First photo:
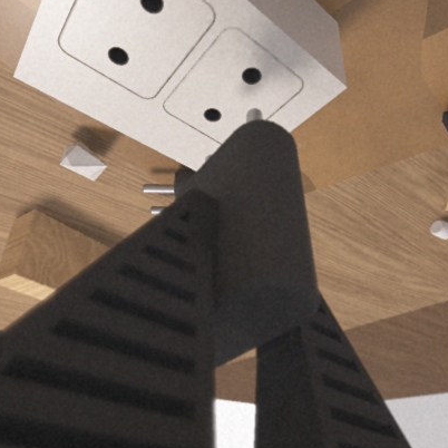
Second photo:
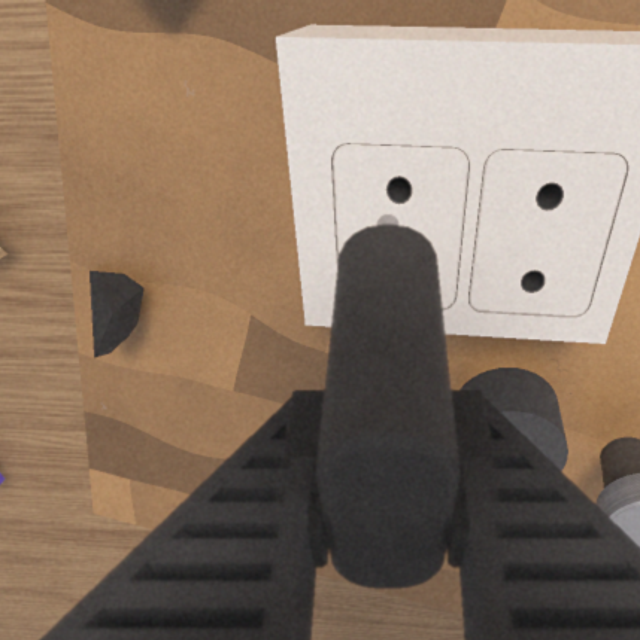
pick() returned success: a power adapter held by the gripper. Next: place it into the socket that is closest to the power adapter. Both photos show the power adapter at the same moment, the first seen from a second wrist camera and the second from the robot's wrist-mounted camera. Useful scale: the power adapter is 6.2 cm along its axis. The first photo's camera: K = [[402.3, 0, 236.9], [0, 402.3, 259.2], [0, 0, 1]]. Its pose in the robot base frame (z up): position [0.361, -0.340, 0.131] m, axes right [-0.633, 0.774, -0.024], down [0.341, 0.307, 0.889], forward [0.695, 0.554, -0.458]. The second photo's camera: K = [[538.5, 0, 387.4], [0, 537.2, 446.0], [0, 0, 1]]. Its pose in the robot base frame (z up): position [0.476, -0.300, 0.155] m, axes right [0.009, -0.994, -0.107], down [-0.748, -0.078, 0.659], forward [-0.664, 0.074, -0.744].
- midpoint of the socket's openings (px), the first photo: [231, 96]
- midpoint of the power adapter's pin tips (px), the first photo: [232, 137]
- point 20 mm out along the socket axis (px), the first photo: [228, 146]
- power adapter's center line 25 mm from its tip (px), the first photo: [231, 198]
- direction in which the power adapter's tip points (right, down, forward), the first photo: [0.00, -0.78, 0.63]
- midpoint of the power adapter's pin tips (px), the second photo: [387, 267]
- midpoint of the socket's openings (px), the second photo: [398, 234]
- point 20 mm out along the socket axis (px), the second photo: [389, 270]
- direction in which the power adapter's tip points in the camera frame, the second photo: [0.00, -0.78, 0.63]
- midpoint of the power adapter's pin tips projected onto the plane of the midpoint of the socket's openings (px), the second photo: [395, 237]
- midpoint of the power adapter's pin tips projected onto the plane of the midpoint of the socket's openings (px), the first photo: [233, 96]
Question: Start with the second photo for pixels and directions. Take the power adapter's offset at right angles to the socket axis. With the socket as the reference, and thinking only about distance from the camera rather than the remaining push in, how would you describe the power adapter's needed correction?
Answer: Closer to the camera
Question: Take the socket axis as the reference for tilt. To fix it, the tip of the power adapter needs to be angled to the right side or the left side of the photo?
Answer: It needs to be angled to the right side.
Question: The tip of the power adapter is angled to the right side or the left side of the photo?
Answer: It is angled to the left side.
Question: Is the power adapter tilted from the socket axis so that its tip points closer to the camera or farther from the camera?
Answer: closer
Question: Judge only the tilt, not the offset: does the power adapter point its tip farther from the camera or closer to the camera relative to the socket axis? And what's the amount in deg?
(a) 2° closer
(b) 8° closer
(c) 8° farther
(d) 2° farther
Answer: b
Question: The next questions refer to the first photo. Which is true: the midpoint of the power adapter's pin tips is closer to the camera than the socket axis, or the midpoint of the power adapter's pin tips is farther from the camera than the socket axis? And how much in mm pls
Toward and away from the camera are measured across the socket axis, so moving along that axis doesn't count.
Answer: 0 mm
